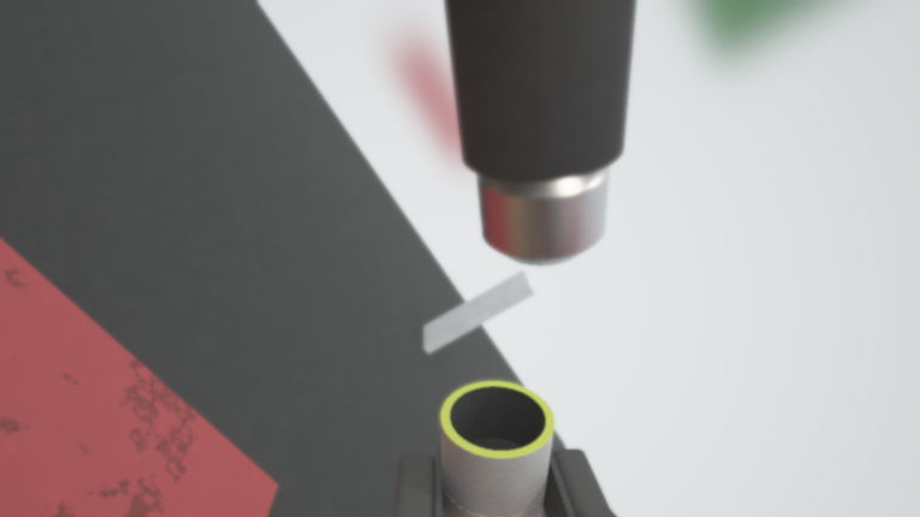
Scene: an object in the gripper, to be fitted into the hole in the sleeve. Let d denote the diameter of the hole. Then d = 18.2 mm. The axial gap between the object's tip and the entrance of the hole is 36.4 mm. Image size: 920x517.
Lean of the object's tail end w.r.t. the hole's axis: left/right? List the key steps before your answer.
Tip at x=542, y=243
20 mm back along its center line: x=540, y=100
If it were straight, that would be at x=558, y=95
The difference has a component of 17.8 px left
At about 8.12 px/mm, that's 17.8 / 8.12 = 2.2 mm
Its tail end leans asin(2.2 / 20) = 6° that way, so its tip points right
Final answer: left
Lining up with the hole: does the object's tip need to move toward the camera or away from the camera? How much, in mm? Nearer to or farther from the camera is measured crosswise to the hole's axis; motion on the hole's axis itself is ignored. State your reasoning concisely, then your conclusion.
Tip at x=542, y=243, hole at x=497, y=415
Gap along the axis ≈ 36.4 mm
Pushed straight in, it lands at x=523, y=432
Its miss has a component of 13.7 px toward the camera
Scale that way ≈ 3.68 px/mm
Offset = 13.7 / 3.68 = 3.7 mm
Final answer: 3.7 mm away
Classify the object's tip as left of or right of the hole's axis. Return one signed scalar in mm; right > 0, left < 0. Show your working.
Tip at x=542, y=243, hole at x=497, y=415
Gap along the axis ≈ 36.4 mm
Pushed straight in, it lands at x=523, y=432
Its miss has a component of 26.7 px right
Scale that way ≈ 5.46 px/mm
Offset = 26.7 / 5.46 = 4.9 mm
Final answer: 4.9
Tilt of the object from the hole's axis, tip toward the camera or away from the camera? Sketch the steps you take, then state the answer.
If it were straight, the object would be seen about 69° from end-on
It's seen about 59° from end-on
Its tail end leans 69 - 59 = 10° toward the camera, so its tip points away from the camera
Final answer: away
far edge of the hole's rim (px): x=501, y=386
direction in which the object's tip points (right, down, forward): [0.11, 0.79, 0.60]
